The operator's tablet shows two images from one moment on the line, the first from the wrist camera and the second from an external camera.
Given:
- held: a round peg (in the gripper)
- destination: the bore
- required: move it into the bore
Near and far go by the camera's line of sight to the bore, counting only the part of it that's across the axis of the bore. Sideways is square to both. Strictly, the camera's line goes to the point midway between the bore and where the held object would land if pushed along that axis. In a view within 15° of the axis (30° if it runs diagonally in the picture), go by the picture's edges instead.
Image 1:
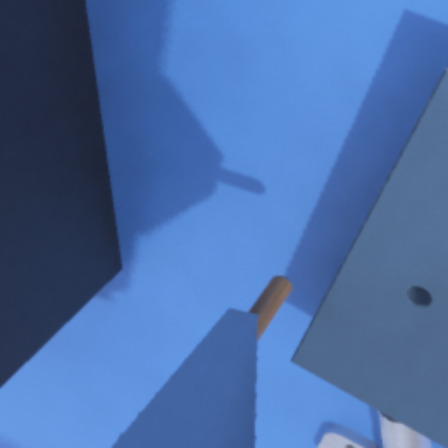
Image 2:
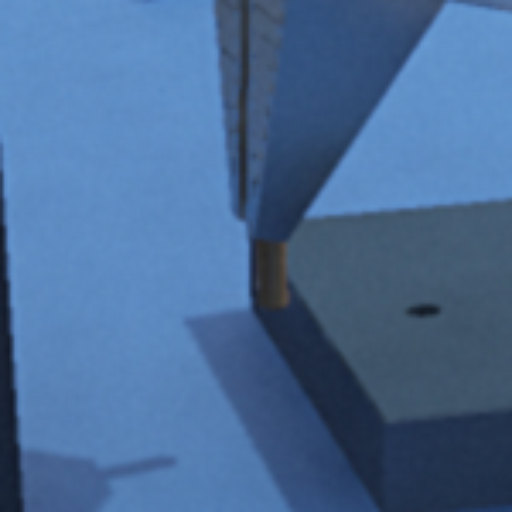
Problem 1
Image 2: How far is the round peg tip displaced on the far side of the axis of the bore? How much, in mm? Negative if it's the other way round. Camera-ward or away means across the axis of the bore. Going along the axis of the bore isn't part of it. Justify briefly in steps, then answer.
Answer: Image 2: tip at (272, 306), bore at (422, 310)
Image 1: tip at (283, 281), bore at (418, 297)
Let g be the gap along the axis, d the offset away from image 2's camera, and s the offset to the right in image 2
s ≈ -25.4 mm
In image 2 it looks 0.8 mm out along the axis: 0.94 g + 0.34 d + 0.01 s = 0.8
In image 1 it looks 8.6 mm out along the axis: 0.78 g - 0.59 d + 0.23 s = 8.6
Solving: g = 6.7 mm, d = -15.6 mm
Answer: -15.6
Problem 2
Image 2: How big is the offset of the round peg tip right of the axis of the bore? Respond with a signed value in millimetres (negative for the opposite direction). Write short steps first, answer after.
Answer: Tip at (272, 306), bore at (422, 310)
Gap along the axis ≈ 6.7 mm
Pushed straight in, it lands at (273, 344)
Its miss has a component of 149.1 px left
Scale that way ≈ 5.86 px/mm
Offset = 149.1 / 5.86 = 25.4 mm
Answer: -25.4
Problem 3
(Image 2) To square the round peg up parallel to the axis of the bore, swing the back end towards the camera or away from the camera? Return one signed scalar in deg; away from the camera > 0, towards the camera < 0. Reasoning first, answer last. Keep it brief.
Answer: If it were straight, the round peg would be seen about 70° from end-on
It's seen about 68° from end-on
Its back end leans 70 - 68 = 2° towards the camera, so its tip points away from the camera
Answer: 2
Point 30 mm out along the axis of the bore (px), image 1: (366, 423)
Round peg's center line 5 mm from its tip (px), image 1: (271, 299)
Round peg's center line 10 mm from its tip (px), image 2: (271, 250)
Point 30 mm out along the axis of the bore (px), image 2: (421, 143)
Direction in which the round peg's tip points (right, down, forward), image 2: [0.02, 0.91, 0.41]
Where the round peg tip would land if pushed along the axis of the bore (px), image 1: (297, 260)
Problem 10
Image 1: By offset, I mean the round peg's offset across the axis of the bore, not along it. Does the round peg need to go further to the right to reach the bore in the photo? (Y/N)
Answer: Y
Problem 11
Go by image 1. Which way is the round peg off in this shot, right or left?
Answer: It's off to the left.
